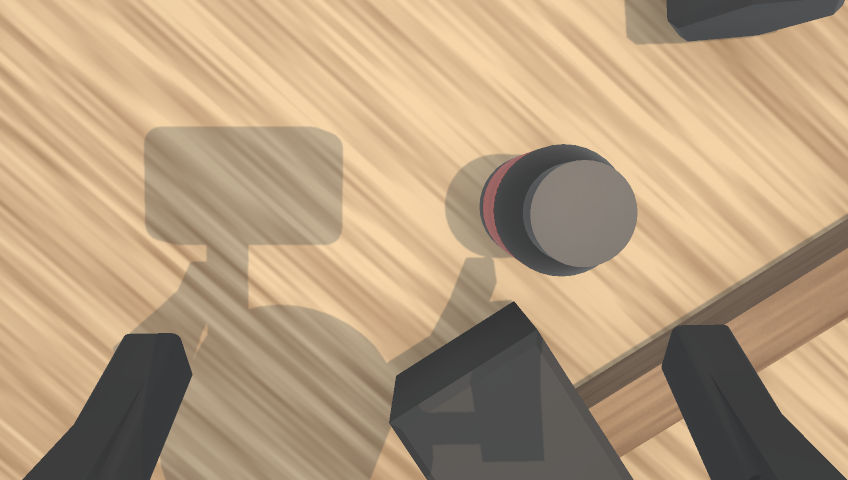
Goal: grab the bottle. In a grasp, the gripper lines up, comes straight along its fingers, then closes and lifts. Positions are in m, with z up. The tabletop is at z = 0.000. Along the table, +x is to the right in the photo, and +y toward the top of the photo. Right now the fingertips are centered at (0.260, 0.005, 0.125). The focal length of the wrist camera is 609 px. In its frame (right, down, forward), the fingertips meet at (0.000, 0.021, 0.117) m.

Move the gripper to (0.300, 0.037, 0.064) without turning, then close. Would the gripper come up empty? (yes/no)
no

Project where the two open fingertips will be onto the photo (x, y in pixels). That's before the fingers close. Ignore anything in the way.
(404, 191) and (723, 186)
